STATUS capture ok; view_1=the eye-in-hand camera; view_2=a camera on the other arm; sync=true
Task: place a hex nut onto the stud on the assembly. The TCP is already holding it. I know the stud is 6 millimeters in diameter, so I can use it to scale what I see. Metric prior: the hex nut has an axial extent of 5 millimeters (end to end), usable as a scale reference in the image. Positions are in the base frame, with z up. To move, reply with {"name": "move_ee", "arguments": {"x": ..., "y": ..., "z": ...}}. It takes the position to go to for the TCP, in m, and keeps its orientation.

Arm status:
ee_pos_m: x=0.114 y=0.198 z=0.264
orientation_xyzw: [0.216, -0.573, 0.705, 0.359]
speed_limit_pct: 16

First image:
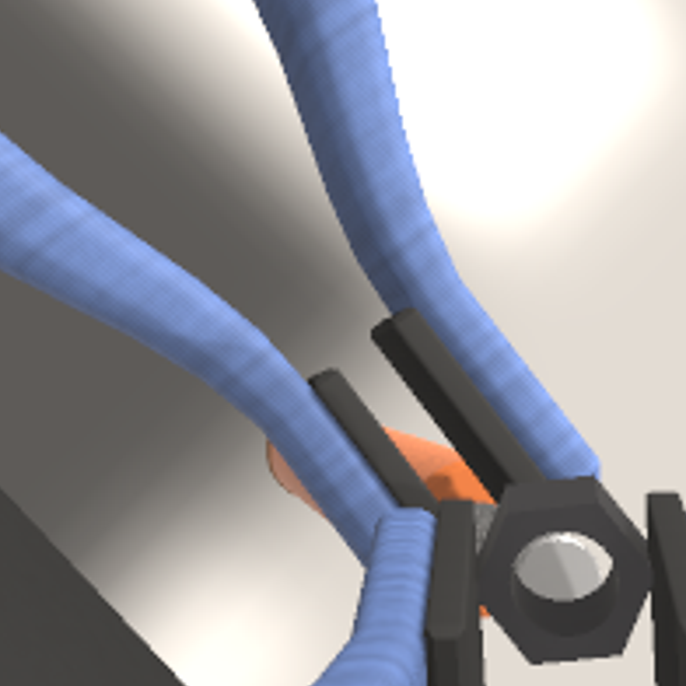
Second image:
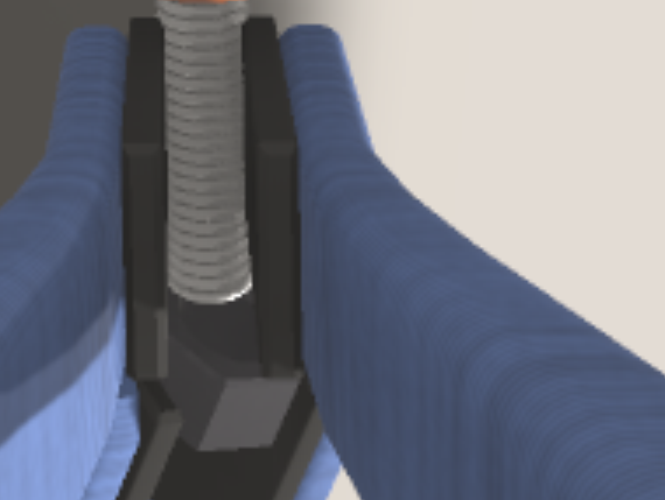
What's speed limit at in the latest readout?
16%
